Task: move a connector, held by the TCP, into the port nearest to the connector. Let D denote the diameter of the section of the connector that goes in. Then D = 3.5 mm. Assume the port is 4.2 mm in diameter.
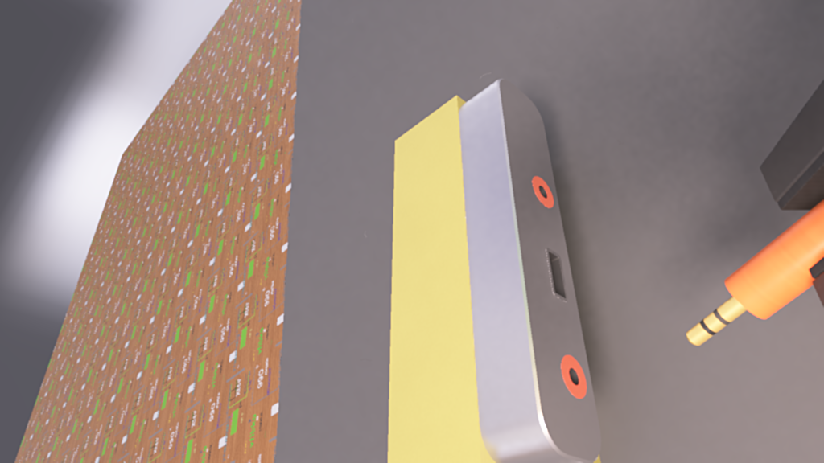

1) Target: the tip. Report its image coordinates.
(691, 340)
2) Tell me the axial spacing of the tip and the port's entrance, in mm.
27.0 mm
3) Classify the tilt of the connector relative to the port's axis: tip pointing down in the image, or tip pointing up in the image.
Down
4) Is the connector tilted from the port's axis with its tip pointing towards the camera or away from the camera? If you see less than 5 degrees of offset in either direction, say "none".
Away
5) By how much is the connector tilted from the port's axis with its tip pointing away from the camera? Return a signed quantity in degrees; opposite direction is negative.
6.9
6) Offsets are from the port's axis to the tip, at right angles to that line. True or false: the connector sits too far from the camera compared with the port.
True
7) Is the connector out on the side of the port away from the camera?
Yes
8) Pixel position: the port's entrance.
(573, 376)
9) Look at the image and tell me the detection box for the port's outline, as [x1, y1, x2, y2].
[568, 367, 579, 385]
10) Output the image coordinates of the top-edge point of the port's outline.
(570, 367)
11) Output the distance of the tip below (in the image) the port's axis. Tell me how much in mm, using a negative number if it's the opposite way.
-0.6
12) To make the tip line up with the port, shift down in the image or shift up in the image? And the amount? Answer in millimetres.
Down, 0.6 mm
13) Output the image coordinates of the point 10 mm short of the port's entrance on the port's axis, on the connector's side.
(613, 365)
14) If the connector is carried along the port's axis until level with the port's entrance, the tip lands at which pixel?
(578, 372)
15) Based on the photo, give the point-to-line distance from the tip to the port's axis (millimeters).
2.7 mm
